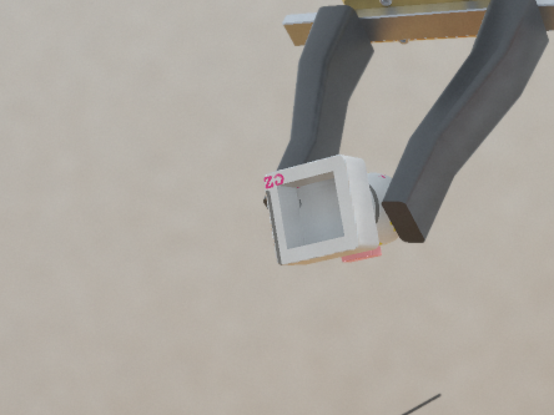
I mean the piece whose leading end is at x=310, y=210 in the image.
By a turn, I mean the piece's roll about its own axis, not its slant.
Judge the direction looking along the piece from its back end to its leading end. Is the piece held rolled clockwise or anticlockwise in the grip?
clockwise
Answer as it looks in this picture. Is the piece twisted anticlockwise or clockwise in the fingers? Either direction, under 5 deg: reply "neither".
anticlockwise
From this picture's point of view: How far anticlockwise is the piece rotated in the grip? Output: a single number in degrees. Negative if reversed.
13.5
